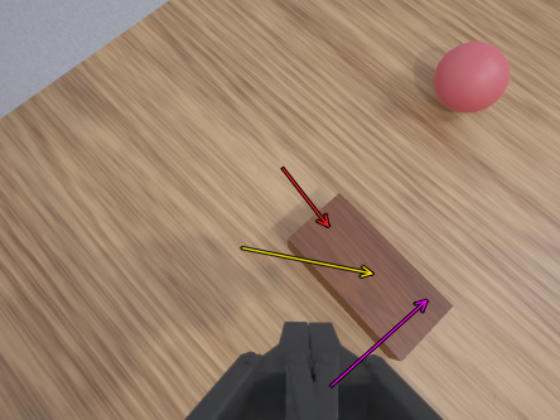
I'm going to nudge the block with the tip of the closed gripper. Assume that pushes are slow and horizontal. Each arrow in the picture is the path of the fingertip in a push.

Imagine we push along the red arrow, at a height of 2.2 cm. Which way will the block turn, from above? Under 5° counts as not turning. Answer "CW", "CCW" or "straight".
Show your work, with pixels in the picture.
The push goes from (282, 168) to (327, 225).
In the picture, it goes mostly down.
The center of mass is at (363, 274).
The push's line passes through the center of mass.
Pushing down, through the center of mass, slides it with almost no turn.
Answer: straight
